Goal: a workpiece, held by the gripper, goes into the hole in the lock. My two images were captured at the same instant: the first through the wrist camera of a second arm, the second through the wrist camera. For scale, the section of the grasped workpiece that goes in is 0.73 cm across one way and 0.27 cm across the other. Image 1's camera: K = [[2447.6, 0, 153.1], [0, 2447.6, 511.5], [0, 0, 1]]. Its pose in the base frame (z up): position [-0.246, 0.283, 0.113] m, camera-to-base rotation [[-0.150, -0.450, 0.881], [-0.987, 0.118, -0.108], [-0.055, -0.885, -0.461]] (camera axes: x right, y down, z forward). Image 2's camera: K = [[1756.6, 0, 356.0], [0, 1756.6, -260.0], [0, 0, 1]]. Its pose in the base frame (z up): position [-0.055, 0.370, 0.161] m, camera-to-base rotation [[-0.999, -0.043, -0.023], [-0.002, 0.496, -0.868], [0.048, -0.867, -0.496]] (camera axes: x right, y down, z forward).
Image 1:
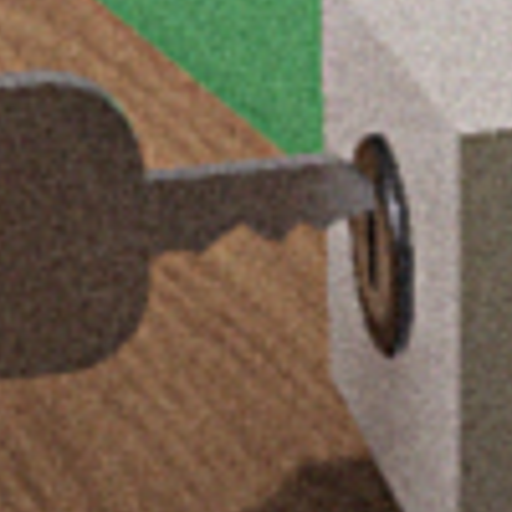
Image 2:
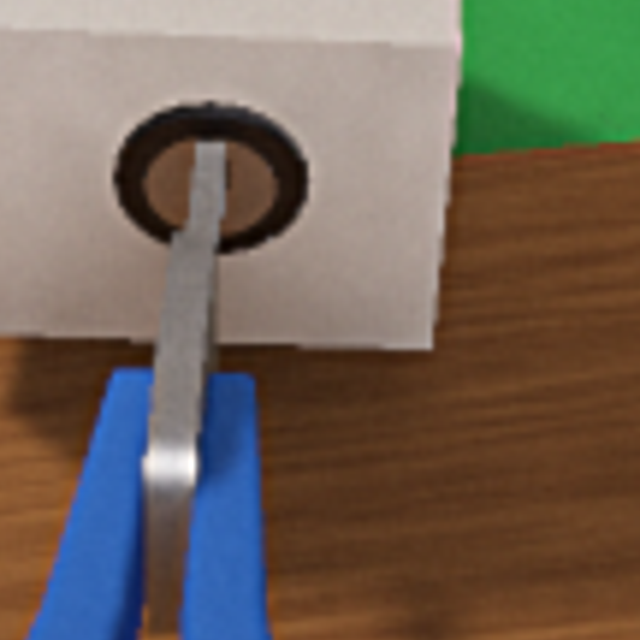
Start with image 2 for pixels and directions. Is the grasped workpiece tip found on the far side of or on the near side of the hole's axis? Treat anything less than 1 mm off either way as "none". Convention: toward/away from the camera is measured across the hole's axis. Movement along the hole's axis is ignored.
near side

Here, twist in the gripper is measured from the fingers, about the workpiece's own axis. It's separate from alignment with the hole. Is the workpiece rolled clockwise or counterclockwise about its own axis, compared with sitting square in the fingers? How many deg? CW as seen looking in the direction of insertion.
0°
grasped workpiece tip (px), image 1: (369, 191)
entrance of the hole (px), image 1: (371, 247)
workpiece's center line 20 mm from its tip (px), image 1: (146, 215)
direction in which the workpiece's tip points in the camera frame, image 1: [0.99, -0.12, 0.11]
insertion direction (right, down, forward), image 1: [0.99, -0.12, 0.11]
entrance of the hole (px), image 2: (210, 187)
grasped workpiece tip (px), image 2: (212, 149)
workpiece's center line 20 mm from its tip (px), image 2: (196, 303)
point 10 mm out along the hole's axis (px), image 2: (203, 261)
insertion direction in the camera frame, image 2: [0.00, -0.50, 0.87]
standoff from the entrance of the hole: 0.1 mm
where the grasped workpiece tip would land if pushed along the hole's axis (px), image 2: (212, 148)
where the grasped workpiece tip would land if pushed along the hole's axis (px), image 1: (371, 191)
